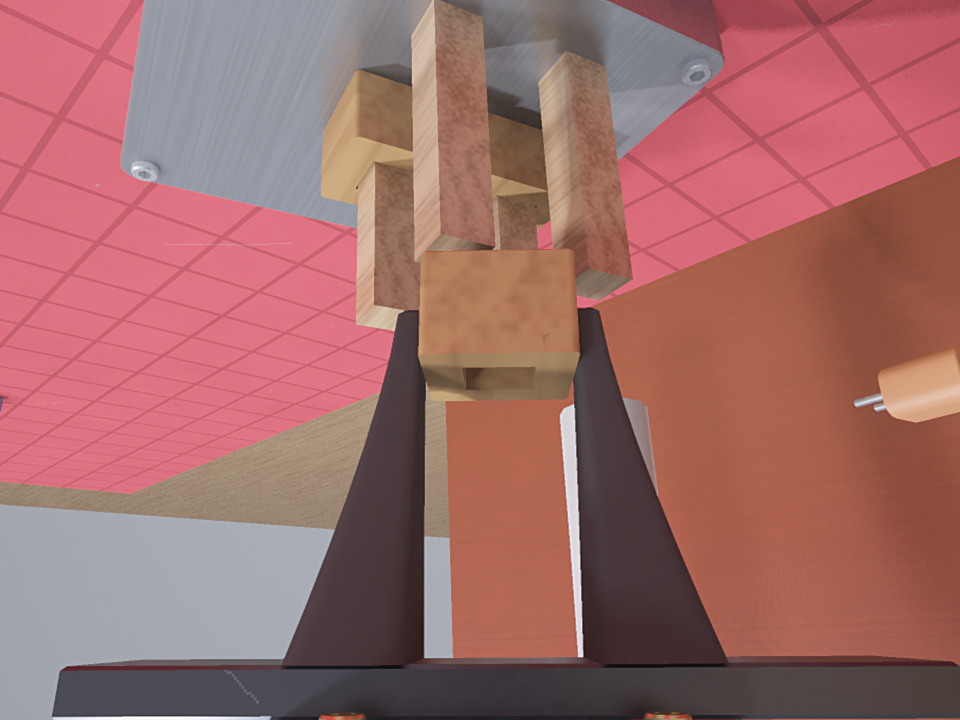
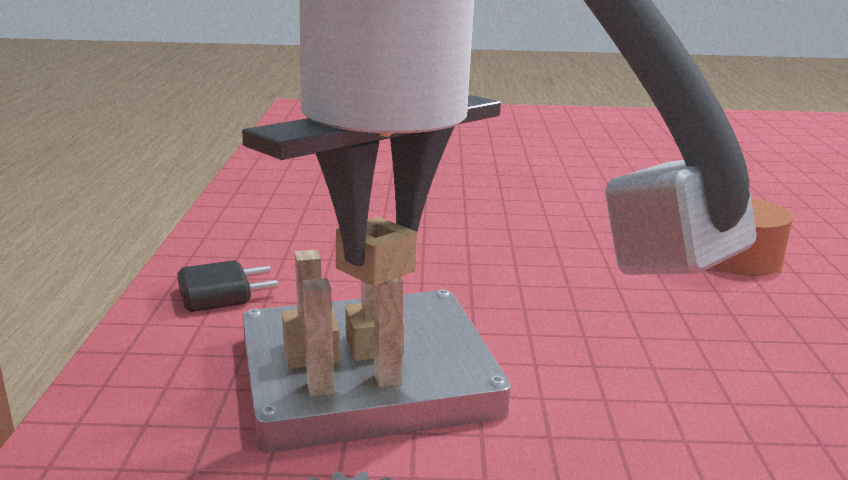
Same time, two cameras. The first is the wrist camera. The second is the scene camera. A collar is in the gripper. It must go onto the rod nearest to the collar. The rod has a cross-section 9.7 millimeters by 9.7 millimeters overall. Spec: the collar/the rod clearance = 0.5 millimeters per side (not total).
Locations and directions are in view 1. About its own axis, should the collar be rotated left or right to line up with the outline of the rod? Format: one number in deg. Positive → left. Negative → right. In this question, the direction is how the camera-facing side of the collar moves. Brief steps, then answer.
Across its leading end, its midline runs from (427, 284) to (568, 281)
Matched to the rod, that would run from (434, 267) to (556, 297)
So it's rolled about 30° left
Answer: -30
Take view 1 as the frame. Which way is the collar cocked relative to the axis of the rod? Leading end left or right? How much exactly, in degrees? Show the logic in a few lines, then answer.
Leading end at (497, 283)
10 mm back along its center line: (498, 341)
If it were straight, that would be at (501, 341)
The difference has a component of 2.5 px left
At about 6.46 px/mm, that's 2.5 / 6.46 = 0.4 mm
Its back end leans asin(0.4 / 10) = 2° that way, so its leading end points right
Answer: Right, 2 deg
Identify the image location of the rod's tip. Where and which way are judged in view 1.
(454, 254)
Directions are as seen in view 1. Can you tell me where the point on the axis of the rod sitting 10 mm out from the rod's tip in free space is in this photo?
(456, 310)
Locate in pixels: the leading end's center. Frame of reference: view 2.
(375, 269)
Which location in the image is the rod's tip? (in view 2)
(388, 277)
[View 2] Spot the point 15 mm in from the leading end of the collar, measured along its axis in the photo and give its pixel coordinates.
(376, 233)
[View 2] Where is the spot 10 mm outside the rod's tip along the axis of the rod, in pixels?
(388, 254)
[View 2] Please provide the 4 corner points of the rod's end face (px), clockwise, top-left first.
(373, 273), (397, 271), (403, 281), (378, 284)
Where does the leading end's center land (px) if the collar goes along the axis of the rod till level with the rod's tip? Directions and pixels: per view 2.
(375, 282)
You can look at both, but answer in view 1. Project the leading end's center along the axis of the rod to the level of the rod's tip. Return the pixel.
(496, 252)
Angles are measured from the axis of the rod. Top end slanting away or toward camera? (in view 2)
away
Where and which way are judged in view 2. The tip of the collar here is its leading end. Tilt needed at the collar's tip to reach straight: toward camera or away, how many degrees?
Away, 2°
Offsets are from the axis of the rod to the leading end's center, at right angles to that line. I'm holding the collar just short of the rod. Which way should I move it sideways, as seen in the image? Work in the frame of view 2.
Right.
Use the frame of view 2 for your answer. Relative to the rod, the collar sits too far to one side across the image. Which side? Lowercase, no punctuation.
left
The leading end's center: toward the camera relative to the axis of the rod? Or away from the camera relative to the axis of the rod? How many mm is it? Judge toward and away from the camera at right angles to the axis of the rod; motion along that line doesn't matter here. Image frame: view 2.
Toward, 4.6 mm
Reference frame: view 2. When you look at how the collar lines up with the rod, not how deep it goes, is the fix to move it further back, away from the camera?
Yes
